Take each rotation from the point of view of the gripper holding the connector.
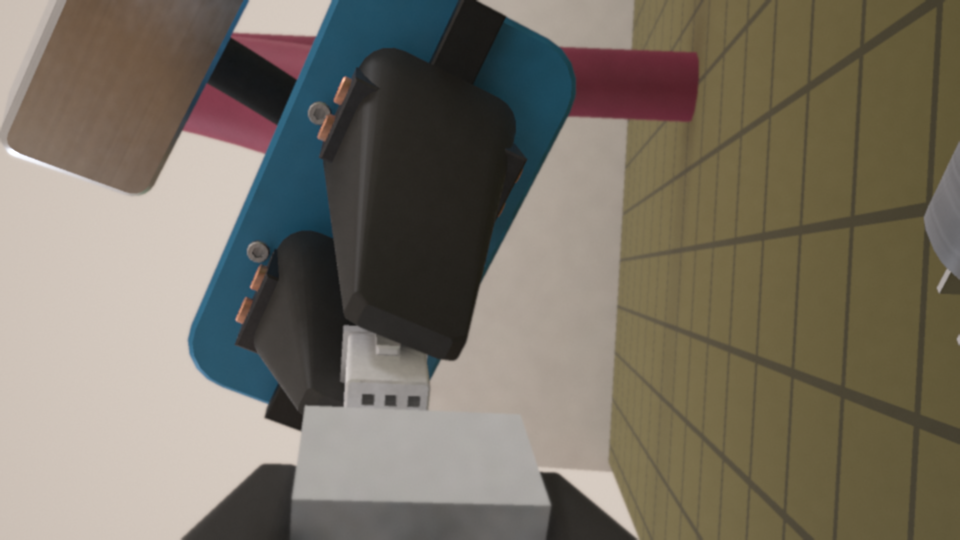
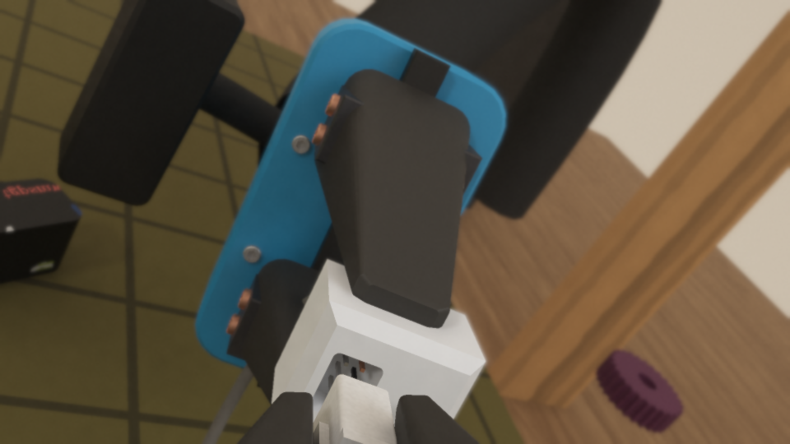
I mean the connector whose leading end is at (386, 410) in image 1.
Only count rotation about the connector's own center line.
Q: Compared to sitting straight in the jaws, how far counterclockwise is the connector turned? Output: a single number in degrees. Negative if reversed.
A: -20.4
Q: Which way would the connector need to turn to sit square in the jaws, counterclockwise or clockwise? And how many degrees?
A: Counterclockwise, 20.4°
